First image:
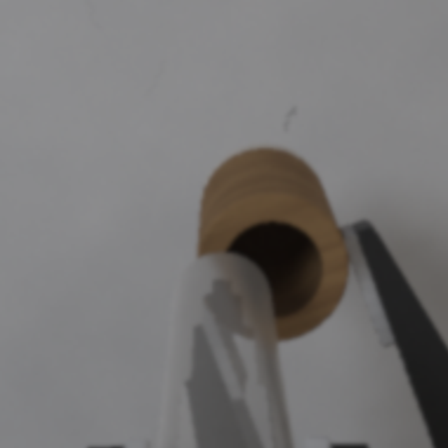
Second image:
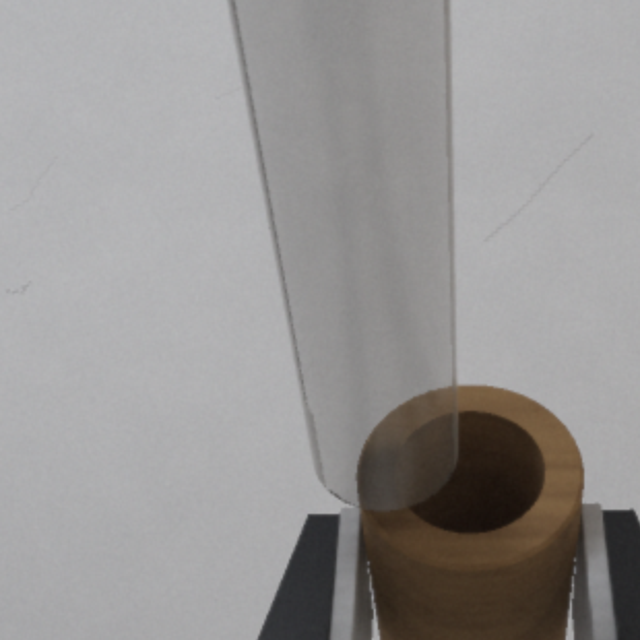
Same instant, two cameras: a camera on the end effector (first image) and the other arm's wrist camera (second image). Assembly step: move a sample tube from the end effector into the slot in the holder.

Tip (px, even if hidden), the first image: (221, 297)
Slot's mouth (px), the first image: (272, 270)
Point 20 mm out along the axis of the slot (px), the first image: (278, 309)
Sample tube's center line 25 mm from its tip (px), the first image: (223, 352)
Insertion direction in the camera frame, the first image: [-0.01, -0.30, 0.95]
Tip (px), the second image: (385, 456)
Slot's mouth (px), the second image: (470, 470)
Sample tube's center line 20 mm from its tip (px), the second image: (370, 303)
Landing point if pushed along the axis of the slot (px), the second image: (388, 475)
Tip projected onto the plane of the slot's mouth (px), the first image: (221, 292)

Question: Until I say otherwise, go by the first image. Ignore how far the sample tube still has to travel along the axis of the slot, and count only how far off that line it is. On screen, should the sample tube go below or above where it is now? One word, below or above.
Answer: above

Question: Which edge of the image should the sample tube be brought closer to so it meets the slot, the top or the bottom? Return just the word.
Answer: top
